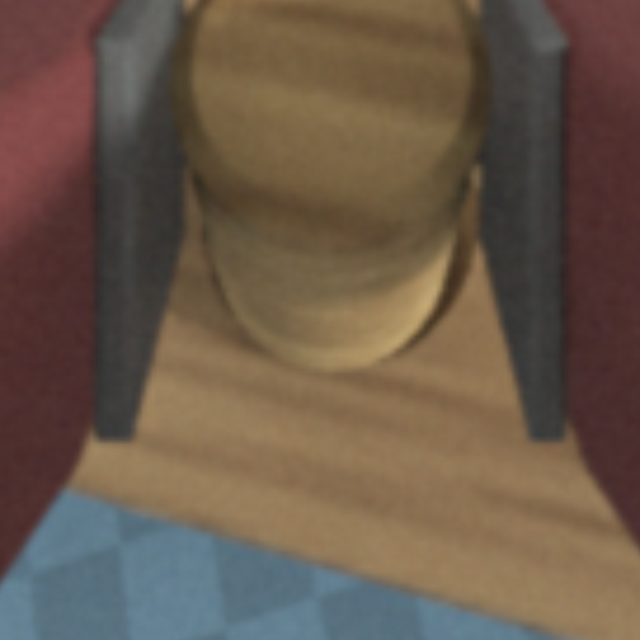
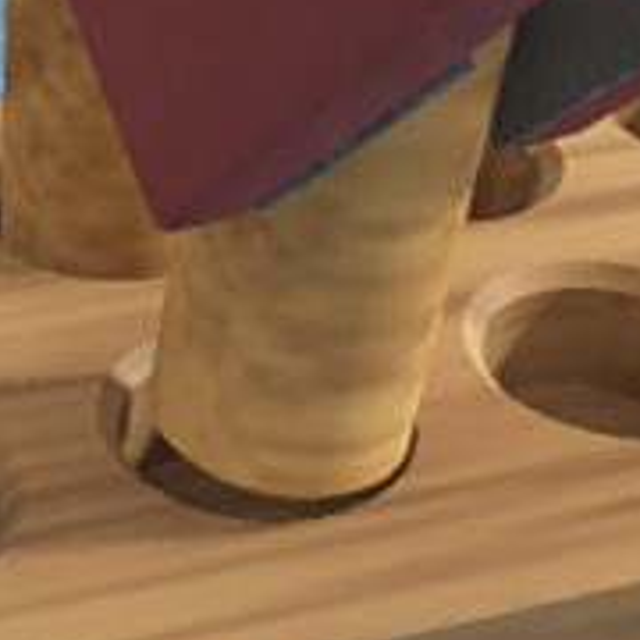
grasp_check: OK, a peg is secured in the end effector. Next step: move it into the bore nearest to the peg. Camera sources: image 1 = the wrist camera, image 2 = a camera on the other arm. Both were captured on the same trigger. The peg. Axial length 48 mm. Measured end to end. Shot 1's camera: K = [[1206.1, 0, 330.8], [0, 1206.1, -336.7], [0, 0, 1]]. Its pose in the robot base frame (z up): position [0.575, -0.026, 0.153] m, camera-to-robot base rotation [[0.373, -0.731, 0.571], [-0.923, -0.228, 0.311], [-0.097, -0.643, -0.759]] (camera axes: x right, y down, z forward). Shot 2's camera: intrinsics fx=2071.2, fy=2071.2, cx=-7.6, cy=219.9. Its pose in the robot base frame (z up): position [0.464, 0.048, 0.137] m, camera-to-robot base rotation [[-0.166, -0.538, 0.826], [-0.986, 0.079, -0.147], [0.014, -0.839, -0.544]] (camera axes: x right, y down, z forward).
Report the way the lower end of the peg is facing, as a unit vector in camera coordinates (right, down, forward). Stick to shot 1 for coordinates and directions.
[0.00, 0.64, 0.77]

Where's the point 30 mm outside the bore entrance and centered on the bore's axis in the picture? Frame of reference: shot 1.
(307, 105)

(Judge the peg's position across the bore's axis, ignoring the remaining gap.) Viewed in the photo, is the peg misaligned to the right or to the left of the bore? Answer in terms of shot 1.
Left

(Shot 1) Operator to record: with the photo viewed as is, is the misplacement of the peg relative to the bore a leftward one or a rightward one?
Leftward

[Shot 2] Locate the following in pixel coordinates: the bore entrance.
(256, 415)

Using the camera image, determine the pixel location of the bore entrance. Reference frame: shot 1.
(339, 210)

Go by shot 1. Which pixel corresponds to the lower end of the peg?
(331, 243)

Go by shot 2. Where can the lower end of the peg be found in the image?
(274, 429)

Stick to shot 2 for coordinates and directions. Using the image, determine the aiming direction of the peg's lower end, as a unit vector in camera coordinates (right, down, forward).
[-0.10, 0.86, 0.51]

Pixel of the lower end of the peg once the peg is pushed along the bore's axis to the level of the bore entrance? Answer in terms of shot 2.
(273, 439)

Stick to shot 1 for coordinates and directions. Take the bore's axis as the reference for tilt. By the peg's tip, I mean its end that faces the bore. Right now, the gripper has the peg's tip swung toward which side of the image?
Left

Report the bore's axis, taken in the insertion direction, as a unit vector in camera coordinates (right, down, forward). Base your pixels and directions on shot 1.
[0.10, 0.64, 0.76]

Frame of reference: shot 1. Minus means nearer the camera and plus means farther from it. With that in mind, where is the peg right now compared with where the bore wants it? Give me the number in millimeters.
-3 mm

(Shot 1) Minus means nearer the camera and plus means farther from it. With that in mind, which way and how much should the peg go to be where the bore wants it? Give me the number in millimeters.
+3 mm

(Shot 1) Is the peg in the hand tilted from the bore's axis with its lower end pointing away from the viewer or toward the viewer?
away

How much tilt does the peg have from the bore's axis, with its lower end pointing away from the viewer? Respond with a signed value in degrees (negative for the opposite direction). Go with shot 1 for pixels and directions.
2

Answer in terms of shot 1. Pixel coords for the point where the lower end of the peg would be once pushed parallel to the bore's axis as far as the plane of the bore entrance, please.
(332, 247)

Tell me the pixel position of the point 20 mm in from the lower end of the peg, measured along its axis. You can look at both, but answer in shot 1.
(331, 183)

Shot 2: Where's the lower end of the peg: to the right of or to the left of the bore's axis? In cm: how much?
right, 0.2 cm

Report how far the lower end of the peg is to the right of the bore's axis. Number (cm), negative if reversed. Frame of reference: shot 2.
0.2
